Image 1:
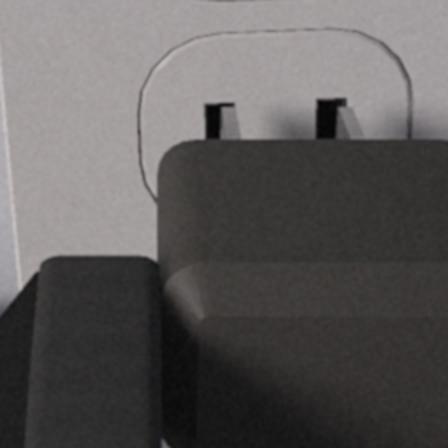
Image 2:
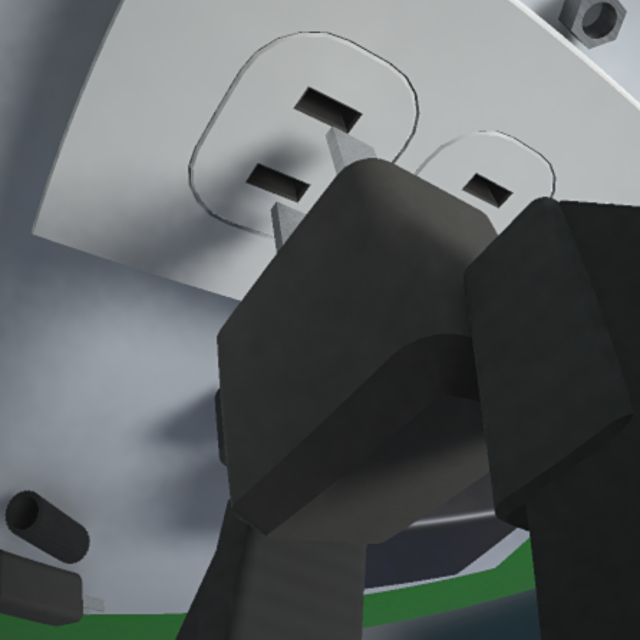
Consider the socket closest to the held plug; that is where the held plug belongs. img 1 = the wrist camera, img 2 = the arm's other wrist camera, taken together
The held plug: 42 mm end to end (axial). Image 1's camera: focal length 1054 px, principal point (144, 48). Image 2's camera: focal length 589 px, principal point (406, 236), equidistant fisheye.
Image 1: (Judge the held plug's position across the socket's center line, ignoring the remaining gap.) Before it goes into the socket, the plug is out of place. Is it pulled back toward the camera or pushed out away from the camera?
Pulled back

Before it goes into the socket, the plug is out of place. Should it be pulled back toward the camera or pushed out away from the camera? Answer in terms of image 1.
Pushed out

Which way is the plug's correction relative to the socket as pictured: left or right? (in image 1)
Left

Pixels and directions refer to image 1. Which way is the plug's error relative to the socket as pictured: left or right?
Right

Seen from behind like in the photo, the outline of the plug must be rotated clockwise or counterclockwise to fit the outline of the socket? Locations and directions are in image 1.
counterclockwise
